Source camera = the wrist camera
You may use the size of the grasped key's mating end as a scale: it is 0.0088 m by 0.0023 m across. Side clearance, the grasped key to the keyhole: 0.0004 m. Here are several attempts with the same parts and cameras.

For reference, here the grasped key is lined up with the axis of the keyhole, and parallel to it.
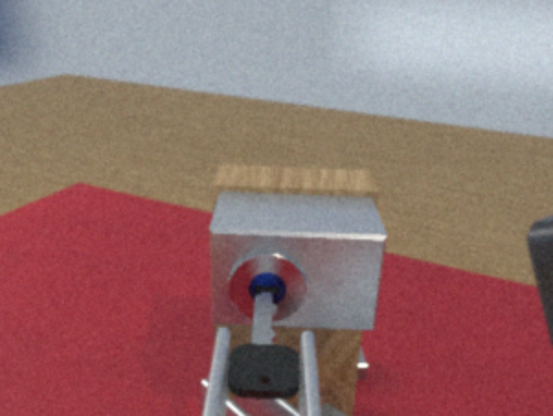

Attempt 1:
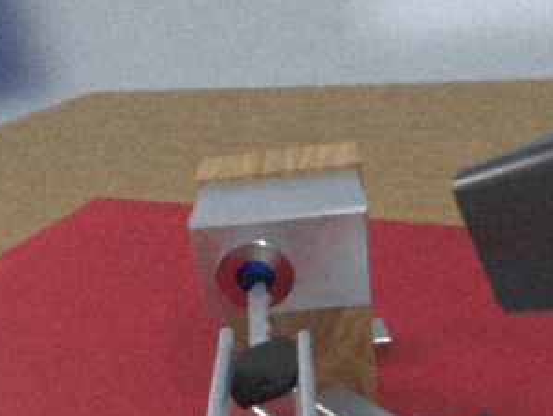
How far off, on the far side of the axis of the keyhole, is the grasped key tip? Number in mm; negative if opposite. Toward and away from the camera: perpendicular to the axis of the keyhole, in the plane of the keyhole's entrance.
1.0

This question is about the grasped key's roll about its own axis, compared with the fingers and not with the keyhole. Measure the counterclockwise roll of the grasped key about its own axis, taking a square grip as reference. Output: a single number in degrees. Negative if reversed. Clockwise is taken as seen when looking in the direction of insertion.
28

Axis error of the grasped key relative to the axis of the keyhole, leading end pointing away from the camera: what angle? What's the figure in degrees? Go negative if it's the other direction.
-5

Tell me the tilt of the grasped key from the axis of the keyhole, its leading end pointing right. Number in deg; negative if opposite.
-4
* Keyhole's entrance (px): (254, 277)
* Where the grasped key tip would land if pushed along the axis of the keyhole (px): (261, 280)

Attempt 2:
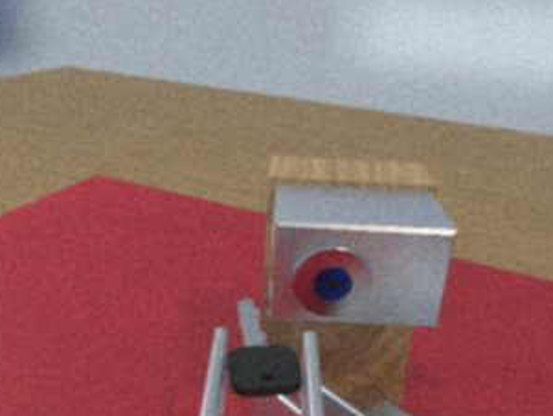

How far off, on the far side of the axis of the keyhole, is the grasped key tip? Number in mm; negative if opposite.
5.7

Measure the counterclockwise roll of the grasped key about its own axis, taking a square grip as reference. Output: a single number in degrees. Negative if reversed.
0

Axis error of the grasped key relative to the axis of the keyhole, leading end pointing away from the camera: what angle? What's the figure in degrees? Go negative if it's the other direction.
4

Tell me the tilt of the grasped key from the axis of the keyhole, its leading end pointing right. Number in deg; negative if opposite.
-10
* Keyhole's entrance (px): (332, 284)
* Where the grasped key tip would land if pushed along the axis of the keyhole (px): (248, 299)

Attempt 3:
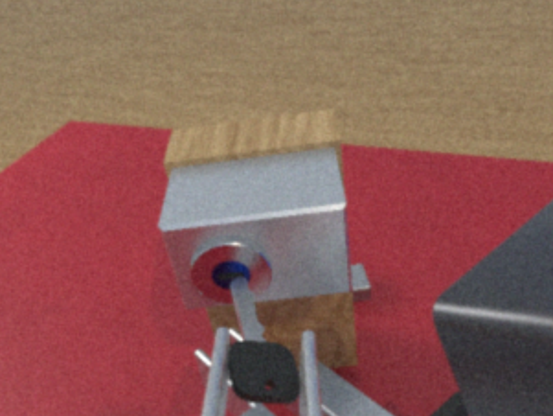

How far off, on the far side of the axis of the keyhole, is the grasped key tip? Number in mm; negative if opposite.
1.4

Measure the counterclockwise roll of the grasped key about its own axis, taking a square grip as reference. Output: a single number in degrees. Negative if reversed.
-16

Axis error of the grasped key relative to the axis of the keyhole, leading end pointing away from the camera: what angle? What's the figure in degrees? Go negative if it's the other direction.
3

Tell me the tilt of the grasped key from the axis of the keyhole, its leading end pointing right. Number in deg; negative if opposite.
-11
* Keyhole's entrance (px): (231, 275)
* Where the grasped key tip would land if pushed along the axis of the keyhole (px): (241, 278)

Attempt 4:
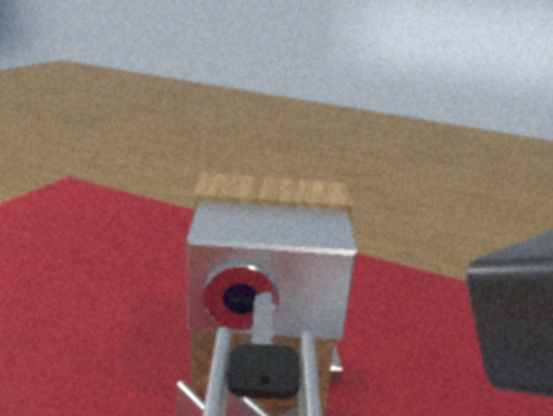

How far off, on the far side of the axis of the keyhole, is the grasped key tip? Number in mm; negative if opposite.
-9.0

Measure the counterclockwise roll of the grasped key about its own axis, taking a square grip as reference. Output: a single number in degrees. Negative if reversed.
0

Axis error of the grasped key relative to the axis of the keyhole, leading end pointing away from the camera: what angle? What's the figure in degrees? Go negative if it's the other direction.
1

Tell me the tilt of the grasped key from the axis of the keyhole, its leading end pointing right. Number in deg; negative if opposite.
0
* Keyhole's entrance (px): (241, 299)
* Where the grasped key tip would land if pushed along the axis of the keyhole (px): (267, 281)

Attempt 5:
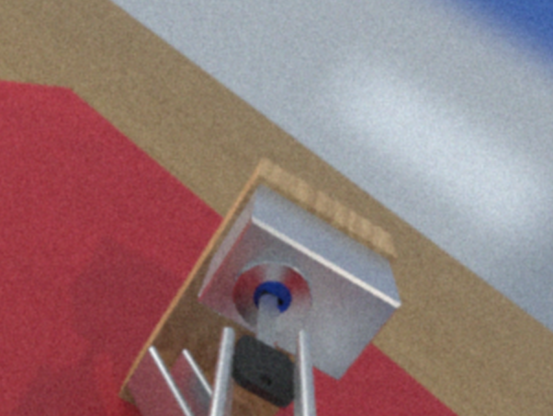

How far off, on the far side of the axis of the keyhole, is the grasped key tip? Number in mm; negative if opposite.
0.0

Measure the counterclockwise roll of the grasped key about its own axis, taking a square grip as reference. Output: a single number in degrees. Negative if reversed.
-29

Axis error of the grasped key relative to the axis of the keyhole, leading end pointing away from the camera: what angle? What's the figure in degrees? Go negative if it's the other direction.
0

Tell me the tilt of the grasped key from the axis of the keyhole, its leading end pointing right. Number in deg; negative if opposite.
0
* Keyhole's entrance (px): (272, 297)
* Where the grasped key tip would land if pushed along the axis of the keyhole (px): (272, 298)

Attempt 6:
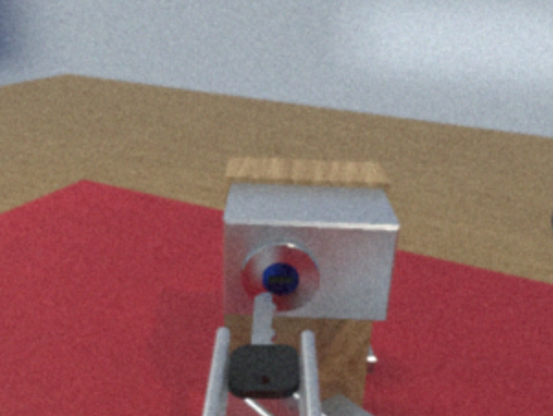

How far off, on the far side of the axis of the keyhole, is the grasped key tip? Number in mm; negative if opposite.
3.4

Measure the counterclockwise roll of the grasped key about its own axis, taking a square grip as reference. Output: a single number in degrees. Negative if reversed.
4

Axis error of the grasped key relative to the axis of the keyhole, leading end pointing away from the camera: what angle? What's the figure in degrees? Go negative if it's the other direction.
0

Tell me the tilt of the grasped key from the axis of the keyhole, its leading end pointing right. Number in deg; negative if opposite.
0
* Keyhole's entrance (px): (280, 279)
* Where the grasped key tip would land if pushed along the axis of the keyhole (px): (267, 286)

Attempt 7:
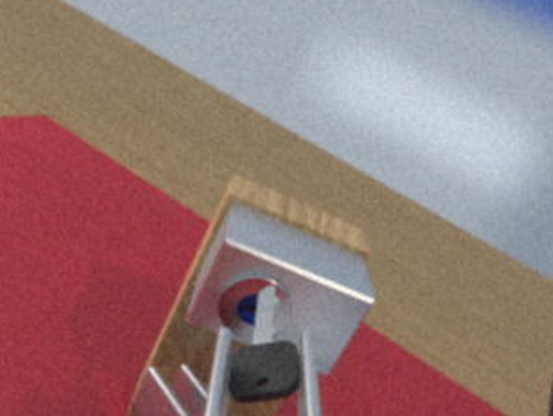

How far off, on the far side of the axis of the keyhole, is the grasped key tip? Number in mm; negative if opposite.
-17.2

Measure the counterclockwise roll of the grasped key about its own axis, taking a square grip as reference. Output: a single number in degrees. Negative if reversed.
15

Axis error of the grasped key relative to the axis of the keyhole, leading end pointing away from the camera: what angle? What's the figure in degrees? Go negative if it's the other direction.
-5

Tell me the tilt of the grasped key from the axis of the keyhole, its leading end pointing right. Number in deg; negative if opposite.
2
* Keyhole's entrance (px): (254, 310)
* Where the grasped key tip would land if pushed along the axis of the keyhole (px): (272, 273)
